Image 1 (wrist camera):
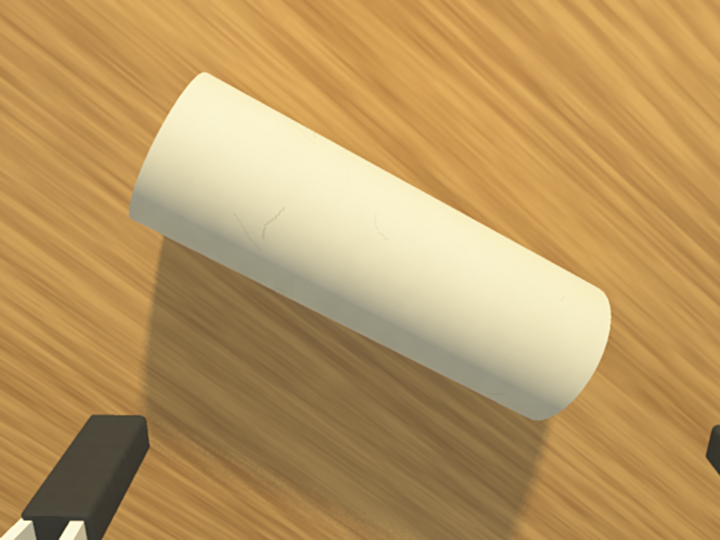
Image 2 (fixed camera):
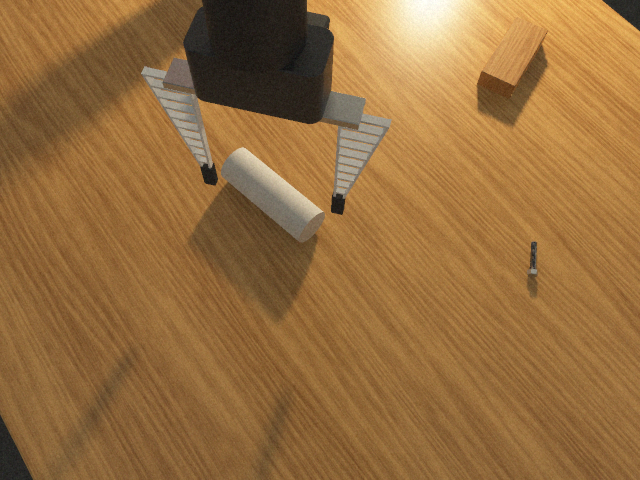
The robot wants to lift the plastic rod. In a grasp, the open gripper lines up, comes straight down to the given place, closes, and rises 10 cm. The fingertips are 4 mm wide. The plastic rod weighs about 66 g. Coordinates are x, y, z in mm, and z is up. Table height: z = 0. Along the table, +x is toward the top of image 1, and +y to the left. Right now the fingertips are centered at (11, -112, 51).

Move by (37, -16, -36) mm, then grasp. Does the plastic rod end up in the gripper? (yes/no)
no
